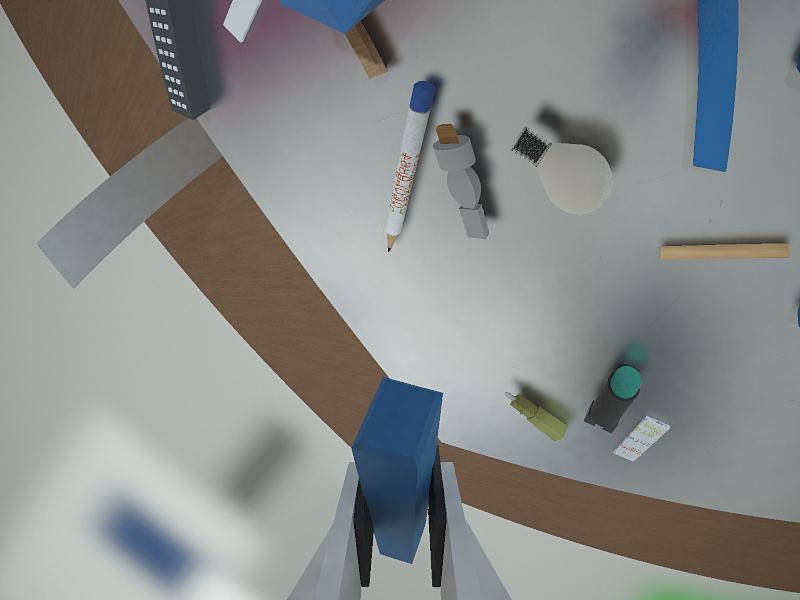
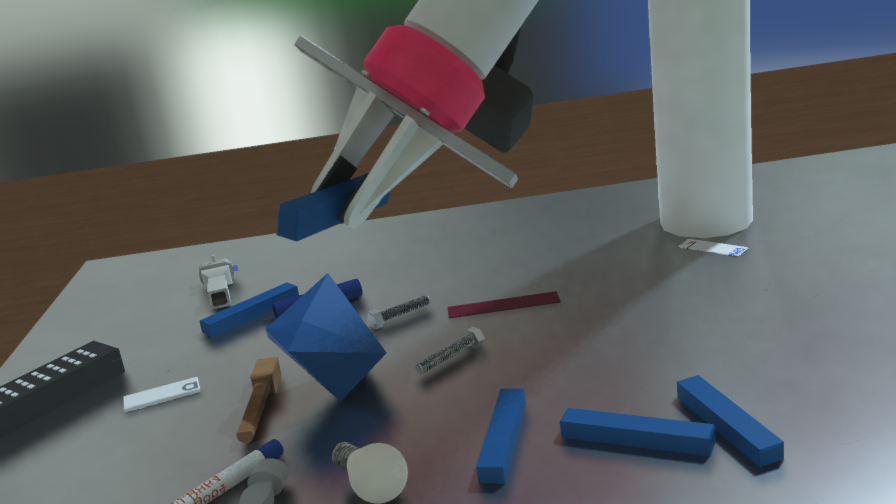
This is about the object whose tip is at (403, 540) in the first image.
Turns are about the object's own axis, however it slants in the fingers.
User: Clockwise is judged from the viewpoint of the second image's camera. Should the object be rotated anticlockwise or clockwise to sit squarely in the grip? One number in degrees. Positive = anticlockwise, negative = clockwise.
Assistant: -18.1
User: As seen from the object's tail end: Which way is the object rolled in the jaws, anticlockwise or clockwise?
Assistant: Clockwise
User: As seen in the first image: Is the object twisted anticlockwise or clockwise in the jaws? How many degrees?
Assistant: Clockwise, 18.1°
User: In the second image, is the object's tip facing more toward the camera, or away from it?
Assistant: Toward
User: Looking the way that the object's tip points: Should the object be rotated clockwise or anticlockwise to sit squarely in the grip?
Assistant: Anticlockwise
